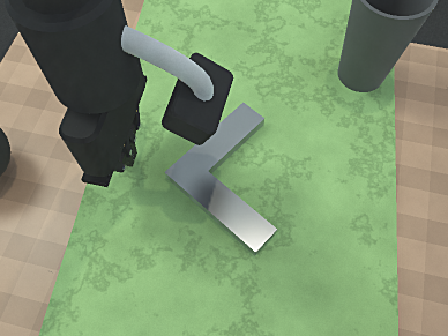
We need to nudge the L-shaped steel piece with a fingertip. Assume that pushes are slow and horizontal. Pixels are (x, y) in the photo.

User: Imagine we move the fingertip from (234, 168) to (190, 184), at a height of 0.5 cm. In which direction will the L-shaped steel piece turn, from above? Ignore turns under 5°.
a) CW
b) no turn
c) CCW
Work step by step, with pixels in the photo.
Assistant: In the photo, it goes mostly left.
The center of mass is at (222, 174).
The push's line passes through the center of mass.
Pushing left, through the center of mass, slides it with almost no turn.
Answer: b
